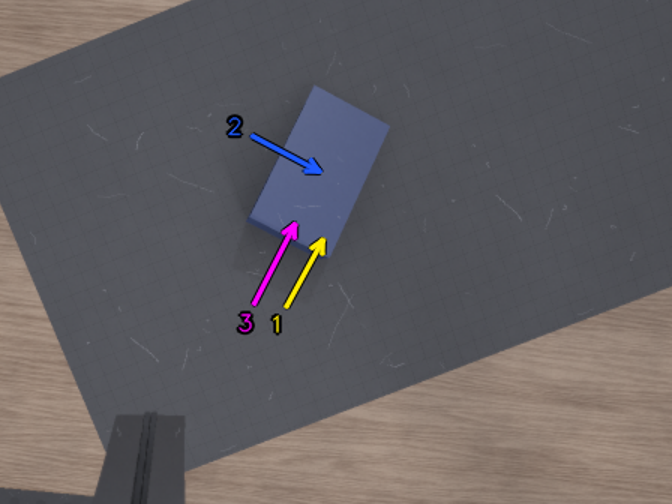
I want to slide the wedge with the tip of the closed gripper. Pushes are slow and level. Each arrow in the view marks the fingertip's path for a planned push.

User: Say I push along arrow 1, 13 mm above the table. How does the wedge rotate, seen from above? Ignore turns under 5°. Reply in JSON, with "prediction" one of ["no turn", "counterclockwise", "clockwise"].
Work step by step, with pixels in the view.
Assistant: The push goes from [286, 306] to [322, 240].
In the view, it goes mostly up.
The center of mass is at [310, 189].
The push's line passes right of the center of mass.
Pushing up, right of the center of mass, turns it counterclockwise.
Answer: {"prediction": "counterclockwise"}
